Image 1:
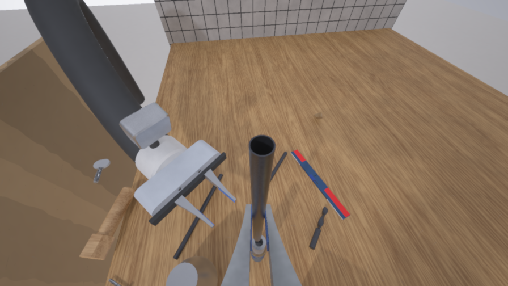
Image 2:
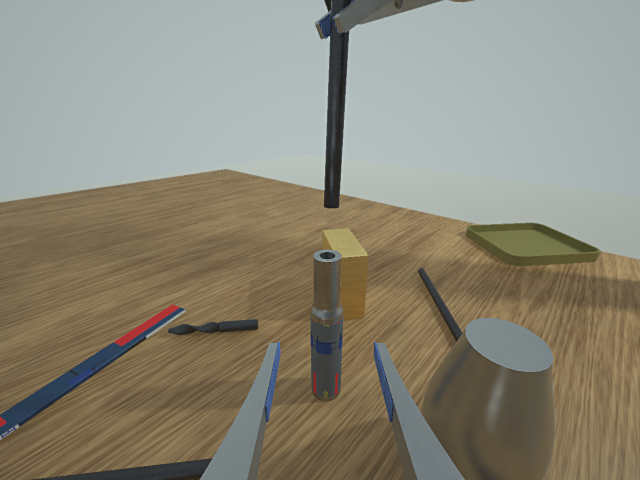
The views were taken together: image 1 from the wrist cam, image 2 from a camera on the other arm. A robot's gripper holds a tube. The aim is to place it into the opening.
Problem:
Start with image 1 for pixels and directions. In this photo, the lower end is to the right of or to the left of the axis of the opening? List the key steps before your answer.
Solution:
Lower end at [257, 236], opening at [259, 242]
Gap along the axis ≈ 29.3 mm
Pushed straight in, it lands at [256, 242]
Its miss has a component of 2.1 px left
Scale that way ≈ 0.88 px/mm
Offset = 2.1 / 0.88 = 2.4 mm
Answer: left
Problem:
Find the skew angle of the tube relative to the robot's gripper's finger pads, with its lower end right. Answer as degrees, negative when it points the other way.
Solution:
0
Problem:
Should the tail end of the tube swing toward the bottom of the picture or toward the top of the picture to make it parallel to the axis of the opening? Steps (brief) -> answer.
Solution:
Lower end at [257, 236]
50 mm back along its center line: [257, 225]
If it were straight, that would be at [258, 223]
The difference has a component of 2.4 px toward the bottom of the picture
At about 1.36 px/mm, that's 2.4 / 1.36 = 1.8 mm
Its tail end leans asin(1.8 / 50) = 2° that way, so its lower end points toward the top of the picture
Answer: up
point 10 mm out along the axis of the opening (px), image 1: [259, 240]
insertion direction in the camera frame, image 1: [0.00, 0.63, 0.78]
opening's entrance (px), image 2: [327, 255]
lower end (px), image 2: [331, 206]
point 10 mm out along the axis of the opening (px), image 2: [327, 239]
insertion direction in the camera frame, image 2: [0.00, 0.92, 0.40]
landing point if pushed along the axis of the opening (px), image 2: [330, 256]
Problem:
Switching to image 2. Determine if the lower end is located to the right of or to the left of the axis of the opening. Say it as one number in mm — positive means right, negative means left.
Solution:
1.8
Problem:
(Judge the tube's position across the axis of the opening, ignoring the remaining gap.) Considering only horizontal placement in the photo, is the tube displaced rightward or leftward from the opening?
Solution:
It's displaced rightward.
